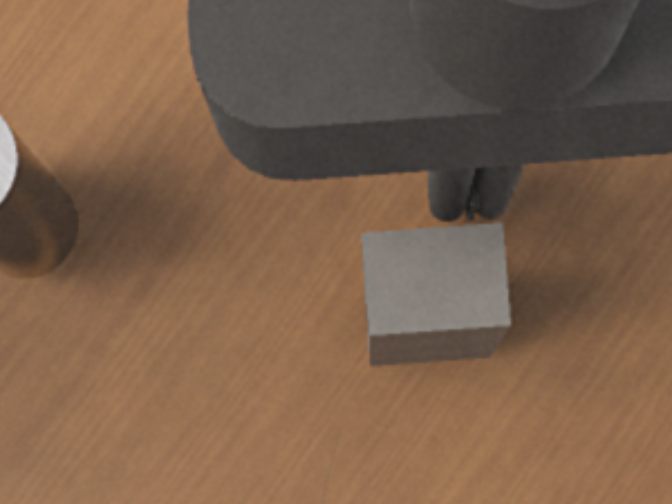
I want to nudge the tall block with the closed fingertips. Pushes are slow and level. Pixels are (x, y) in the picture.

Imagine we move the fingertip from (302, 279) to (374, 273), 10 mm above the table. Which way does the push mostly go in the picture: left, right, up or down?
right

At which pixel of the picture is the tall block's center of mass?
(431, 300)

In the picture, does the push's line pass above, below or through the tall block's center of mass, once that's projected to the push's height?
Above it

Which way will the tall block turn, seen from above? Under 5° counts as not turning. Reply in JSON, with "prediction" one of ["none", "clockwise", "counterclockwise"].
{"prediction": "clockwise"}
